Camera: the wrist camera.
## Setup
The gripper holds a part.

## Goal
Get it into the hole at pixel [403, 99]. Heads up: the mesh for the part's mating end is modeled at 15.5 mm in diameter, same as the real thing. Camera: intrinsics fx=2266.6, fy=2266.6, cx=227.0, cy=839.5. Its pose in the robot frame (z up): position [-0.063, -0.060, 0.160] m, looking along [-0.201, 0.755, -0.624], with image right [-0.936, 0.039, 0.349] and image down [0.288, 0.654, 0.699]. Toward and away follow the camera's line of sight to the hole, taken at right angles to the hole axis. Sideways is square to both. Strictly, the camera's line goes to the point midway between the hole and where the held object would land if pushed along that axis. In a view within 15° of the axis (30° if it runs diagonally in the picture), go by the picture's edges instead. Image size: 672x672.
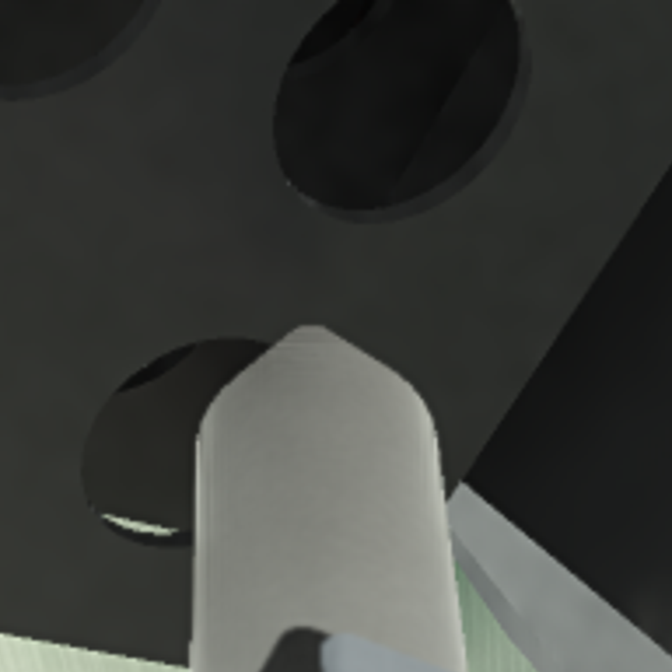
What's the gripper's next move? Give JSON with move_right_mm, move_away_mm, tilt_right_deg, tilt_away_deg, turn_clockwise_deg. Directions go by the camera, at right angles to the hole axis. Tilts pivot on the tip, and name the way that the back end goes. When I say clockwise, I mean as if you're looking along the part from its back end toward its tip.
{"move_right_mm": 14.6, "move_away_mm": -8.8, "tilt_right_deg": 13, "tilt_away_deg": 17, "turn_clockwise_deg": 0}

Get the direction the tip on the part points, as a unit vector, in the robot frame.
[-0.34, 0.14, -0.93]

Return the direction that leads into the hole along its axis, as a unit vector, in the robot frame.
[0.00, 0.00, -1.00]

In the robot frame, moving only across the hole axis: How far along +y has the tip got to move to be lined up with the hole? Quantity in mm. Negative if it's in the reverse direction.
-14.9

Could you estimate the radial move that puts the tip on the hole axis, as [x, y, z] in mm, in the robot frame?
[-8.4, -14.9, 0.0]

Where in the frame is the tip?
[310, 350]

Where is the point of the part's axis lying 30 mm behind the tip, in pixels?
[324, 601]

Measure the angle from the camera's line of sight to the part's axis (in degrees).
29°

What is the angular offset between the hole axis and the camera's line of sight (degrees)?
39°

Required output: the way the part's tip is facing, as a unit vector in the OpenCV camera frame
[0.00, -0.65, 0.76]

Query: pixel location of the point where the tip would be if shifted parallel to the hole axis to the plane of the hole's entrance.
[289, 318]

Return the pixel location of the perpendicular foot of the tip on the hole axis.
[428, 129]
